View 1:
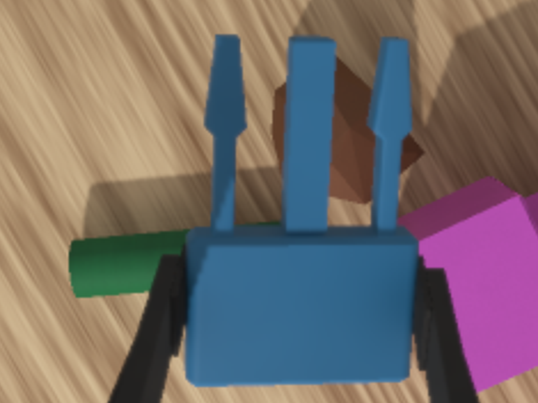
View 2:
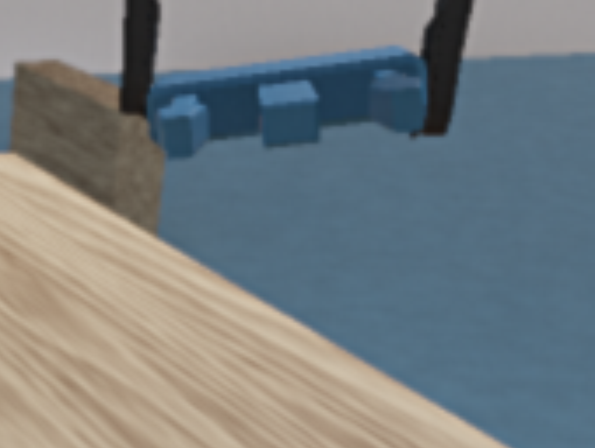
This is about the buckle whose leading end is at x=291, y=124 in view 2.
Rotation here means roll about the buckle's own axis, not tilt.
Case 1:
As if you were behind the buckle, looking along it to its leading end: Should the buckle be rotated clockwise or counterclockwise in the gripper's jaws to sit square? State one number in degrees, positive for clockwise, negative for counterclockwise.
-11
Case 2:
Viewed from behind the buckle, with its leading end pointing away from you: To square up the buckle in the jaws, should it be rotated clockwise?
no
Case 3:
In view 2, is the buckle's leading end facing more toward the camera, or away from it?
toward
